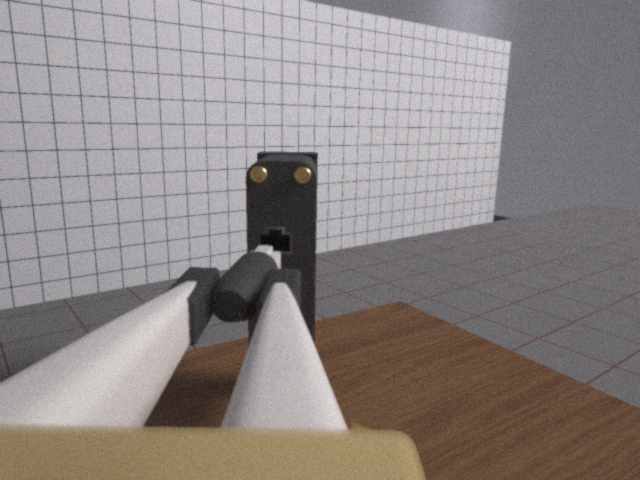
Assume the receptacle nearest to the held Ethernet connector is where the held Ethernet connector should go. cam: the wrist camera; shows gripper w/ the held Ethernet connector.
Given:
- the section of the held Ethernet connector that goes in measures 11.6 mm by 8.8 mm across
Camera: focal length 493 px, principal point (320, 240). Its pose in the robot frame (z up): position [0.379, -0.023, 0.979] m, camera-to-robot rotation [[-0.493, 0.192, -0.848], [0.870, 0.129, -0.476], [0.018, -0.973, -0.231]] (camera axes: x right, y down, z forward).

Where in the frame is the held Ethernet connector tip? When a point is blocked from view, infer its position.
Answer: (266, 259)
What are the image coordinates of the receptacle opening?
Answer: (275, 243)
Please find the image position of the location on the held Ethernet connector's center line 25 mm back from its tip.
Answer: (250, 278)
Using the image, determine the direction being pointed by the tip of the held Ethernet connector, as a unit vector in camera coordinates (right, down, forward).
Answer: [0.10, -0.22, 0.97]
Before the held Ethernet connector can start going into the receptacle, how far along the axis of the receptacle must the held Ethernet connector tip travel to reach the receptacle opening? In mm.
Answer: Unclear from nearly end-on: roughly 14 to 36 mm. A side view would settle it.
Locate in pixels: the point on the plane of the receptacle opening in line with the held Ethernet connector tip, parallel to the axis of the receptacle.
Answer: (270, 247)
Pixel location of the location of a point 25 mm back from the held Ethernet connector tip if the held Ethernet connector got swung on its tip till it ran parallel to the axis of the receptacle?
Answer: (258, 279)
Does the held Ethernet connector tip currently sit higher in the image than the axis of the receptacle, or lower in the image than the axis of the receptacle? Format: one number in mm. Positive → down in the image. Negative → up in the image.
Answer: 2
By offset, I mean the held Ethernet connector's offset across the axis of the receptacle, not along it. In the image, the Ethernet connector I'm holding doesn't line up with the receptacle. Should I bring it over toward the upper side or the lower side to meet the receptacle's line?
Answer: upper
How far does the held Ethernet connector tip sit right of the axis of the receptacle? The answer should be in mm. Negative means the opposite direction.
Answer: -2
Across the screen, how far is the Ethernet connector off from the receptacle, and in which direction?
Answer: 2 mm to the left
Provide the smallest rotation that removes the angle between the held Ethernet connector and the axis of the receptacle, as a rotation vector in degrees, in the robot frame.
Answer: [0, 0, 6]
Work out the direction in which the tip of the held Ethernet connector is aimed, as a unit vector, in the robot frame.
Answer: [-0.91, -0.41, 0.00]
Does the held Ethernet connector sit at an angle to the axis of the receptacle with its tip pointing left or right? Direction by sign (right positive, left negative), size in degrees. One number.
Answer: 6
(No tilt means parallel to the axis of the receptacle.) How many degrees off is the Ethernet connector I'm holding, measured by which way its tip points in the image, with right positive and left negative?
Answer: 6°
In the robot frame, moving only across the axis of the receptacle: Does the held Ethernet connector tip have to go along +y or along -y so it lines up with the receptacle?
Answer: +y
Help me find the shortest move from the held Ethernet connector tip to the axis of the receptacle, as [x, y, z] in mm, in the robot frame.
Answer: [-0.9, 1.6, 1.8]
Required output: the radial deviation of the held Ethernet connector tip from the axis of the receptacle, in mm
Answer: 3
